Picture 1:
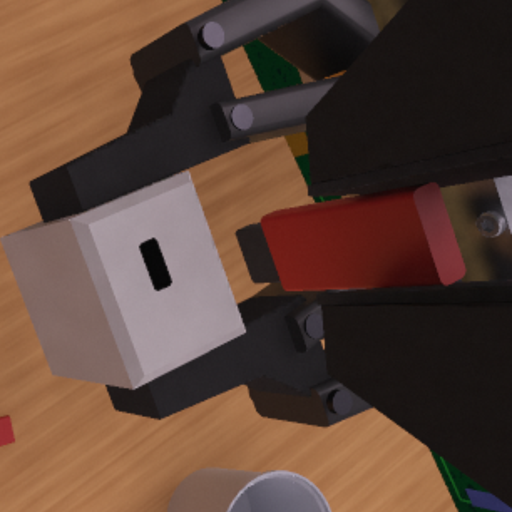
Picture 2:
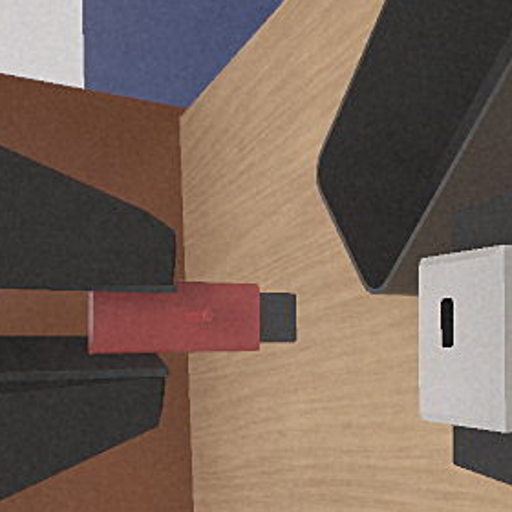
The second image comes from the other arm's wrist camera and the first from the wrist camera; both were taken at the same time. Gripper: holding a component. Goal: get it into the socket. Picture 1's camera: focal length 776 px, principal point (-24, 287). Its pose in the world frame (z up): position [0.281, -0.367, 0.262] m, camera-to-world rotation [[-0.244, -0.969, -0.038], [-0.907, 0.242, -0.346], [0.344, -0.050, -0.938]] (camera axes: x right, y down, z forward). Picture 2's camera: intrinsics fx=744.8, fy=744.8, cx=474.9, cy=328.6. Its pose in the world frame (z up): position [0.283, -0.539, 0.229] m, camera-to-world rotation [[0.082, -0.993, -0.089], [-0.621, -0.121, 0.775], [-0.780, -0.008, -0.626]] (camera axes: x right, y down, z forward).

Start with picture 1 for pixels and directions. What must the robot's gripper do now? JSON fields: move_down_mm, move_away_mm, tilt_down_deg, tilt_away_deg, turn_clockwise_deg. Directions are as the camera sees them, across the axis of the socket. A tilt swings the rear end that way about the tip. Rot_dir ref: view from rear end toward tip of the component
{"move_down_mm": -0.1, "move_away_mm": 2.4, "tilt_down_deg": 0, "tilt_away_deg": 0, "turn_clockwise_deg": 0}

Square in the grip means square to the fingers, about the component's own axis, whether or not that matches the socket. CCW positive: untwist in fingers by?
-18°

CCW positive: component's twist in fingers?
+18°
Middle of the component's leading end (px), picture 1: (251, 254)
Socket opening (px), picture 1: (155, 264)
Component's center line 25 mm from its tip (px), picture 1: (417, 236)
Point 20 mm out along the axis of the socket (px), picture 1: (233, 255)
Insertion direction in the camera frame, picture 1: [-0.32, 0.03, 0.95]
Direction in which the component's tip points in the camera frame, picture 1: [-0.32, 0.03, 0.95]
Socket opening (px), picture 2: (447, 322)
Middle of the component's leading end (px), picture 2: (293, 317)
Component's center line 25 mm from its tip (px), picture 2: (112, 316)
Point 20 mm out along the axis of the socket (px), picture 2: (340, 321)
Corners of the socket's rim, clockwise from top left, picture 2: (440, 298), (453, 297), (453, 347), (441, 347)
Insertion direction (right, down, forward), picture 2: [0.80, 0.00, 0.60]
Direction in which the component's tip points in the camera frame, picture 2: [0.80, 0.00, 0.60]
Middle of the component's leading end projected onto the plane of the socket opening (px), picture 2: (439, 319)
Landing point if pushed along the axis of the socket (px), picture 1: (142, 266)
